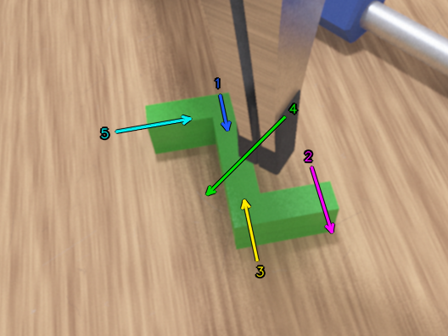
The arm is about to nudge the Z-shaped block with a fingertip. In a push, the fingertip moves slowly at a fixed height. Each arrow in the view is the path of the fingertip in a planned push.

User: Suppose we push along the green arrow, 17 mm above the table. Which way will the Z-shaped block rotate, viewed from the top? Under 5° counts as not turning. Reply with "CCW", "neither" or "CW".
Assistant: CCW
